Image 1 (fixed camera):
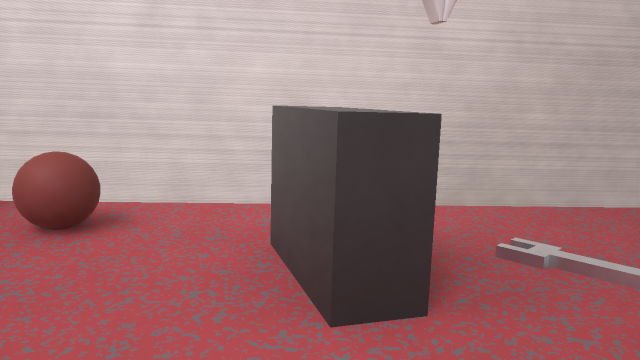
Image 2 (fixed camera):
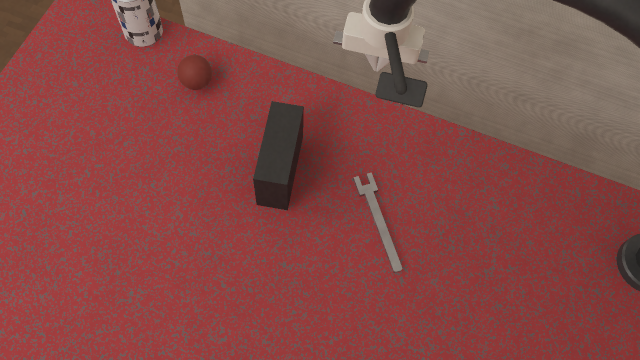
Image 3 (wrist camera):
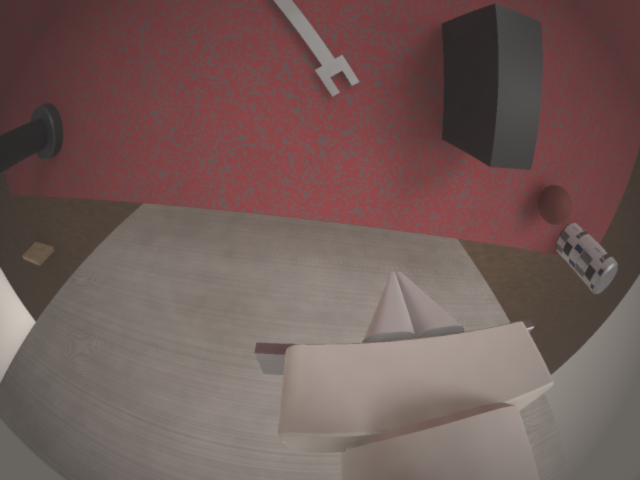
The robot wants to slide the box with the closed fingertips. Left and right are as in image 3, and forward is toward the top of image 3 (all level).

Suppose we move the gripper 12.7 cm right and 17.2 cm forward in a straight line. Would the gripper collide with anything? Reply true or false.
false
